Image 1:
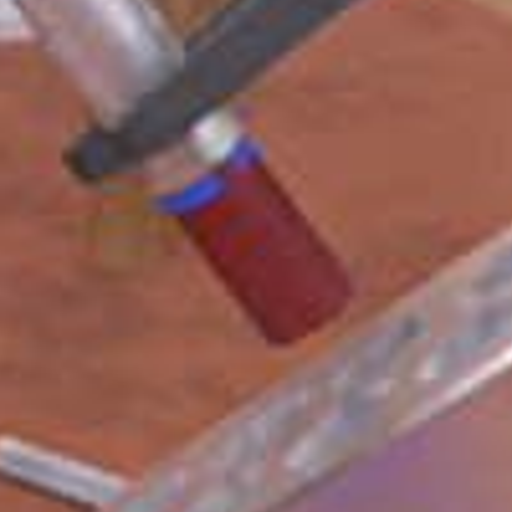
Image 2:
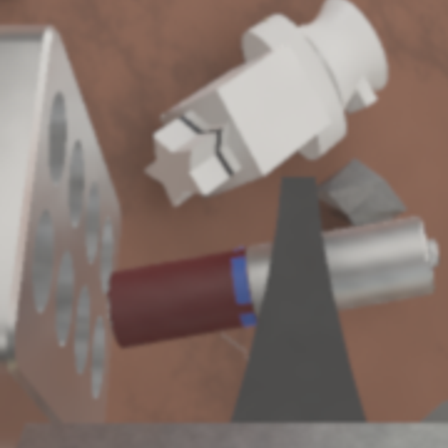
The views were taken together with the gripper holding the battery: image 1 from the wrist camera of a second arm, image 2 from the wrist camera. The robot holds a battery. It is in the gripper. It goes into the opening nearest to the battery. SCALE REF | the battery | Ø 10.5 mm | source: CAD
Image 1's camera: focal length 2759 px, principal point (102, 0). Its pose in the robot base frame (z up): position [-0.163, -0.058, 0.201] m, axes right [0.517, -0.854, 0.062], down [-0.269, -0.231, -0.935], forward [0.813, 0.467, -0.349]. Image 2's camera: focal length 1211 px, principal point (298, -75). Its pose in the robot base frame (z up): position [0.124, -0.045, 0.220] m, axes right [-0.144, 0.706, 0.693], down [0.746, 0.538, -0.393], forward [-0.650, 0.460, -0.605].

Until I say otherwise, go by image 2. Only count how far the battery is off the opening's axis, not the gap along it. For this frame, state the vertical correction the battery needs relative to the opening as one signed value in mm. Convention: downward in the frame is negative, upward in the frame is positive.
+1.7 mm
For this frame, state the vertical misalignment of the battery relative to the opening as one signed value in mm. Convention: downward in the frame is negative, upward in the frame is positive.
-1.7 mm
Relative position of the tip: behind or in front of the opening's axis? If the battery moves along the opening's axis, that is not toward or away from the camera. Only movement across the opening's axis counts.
behind
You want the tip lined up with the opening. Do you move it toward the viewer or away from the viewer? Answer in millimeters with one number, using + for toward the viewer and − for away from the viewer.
+3.6
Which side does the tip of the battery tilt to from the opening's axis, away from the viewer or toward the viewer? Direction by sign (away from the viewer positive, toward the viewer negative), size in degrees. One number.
+5
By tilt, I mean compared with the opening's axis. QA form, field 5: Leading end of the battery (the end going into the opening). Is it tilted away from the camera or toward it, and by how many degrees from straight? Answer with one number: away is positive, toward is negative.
5°
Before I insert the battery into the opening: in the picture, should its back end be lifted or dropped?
Dropped
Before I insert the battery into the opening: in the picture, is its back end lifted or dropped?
Lifted
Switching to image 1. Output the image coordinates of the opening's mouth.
(381, 348)
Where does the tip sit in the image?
(311, 315)
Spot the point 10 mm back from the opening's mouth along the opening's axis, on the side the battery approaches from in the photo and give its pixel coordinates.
(316, 269)
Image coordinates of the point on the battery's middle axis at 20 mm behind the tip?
(194, 156)
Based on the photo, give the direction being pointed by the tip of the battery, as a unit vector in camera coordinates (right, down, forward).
[0.58, 0.79, 0.21]
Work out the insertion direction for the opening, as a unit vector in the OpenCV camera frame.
[0.63, 0.77, 0.03]
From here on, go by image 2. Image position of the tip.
(115, 310)
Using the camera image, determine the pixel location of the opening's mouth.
(64, 297)
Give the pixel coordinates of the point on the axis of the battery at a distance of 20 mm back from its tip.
(257, 284)
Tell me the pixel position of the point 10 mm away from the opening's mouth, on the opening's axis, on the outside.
(138, 297)
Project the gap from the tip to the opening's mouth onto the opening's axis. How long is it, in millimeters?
6.5 mm
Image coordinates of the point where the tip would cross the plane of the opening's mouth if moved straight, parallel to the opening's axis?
(68, 310)
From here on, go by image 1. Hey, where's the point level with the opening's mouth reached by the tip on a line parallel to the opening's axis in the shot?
(353, 366)
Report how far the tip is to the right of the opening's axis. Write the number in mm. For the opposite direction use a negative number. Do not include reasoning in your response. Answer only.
-3.2
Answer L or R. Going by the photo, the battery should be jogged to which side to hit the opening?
R
